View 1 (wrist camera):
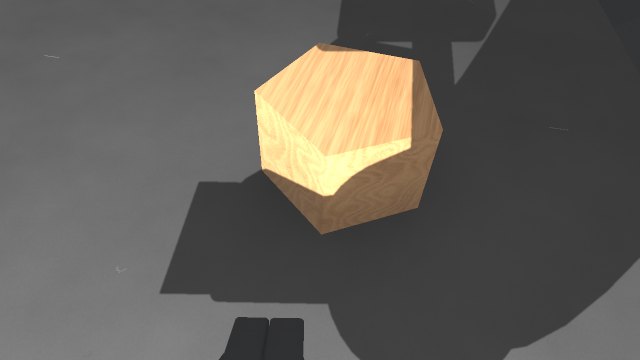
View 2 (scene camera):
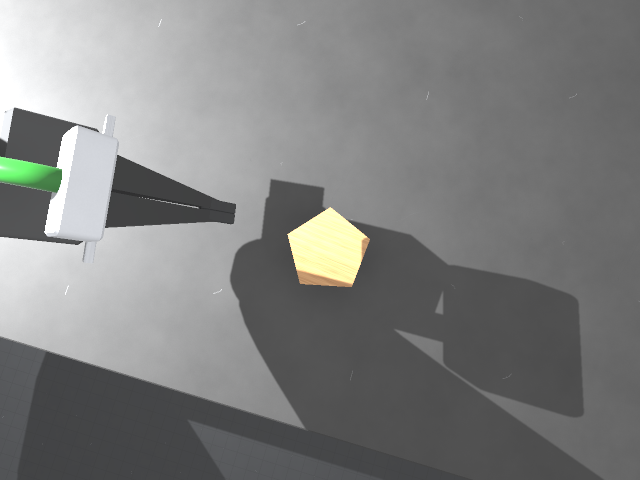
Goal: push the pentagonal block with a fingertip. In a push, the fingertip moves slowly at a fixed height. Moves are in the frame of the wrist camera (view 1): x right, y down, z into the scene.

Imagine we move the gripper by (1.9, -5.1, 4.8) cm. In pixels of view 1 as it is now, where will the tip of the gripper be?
(334, 152)

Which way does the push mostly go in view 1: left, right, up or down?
up

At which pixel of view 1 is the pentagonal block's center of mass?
(347, 134)

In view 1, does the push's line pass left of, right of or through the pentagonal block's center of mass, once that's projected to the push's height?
Through it

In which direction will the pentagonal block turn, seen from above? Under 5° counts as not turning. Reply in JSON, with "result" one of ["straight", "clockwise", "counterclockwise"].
{"result": "straight"}
